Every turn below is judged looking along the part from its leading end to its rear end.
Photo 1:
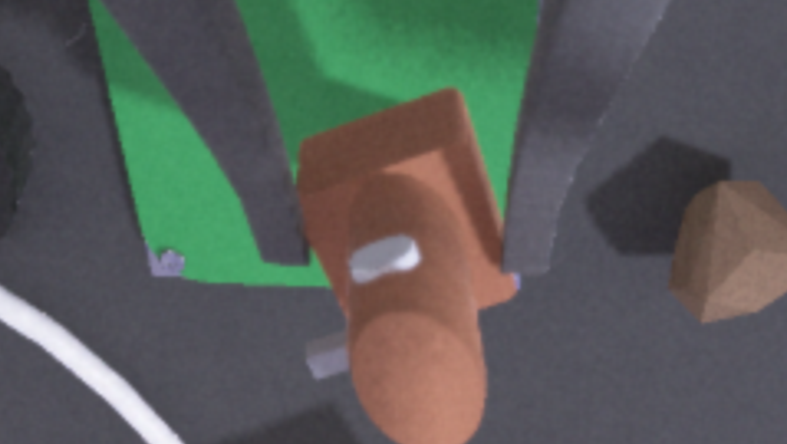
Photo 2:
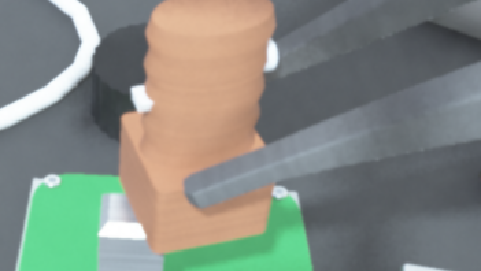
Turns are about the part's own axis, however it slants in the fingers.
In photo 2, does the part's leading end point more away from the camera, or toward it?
Away
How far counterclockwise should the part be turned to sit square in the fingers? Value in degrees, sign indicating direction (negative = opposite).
19.4
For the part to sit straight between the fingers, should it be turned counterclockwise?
Yes
